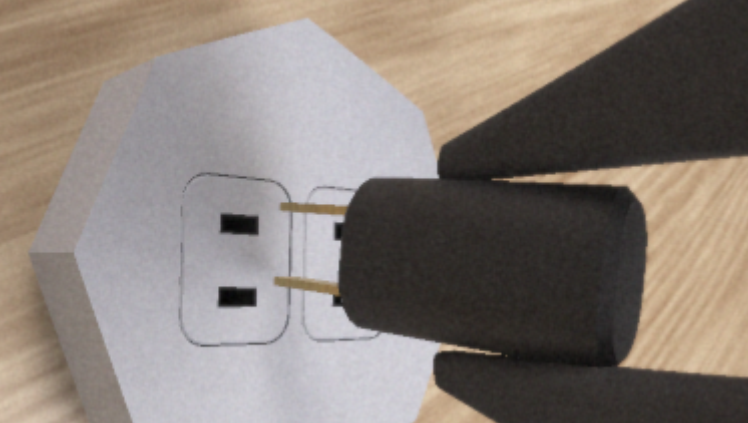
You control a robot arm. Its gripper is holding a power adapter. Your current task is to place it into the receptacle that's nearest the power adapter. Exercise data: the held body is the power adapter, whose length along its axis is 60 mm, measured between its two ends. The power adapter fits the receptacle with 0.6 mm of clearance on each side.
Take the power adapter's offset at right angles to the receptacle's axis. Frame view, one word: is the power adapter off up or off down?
up
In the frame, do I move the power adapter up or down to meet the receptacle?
down
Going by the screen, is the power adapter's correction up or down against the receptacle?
The correction is down on the screen.
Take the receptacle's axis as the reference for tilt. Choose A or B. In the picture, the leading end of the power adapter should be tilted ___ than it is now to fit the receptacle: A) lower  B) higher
A
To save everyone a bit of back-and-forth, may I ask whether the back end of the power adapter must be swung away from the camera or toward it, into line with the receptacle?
Toward
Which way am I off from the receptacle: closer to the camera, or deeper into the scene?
Deeper into the scene.
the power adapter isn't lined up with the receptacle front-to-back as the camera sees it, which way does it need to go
forward, toward the camera
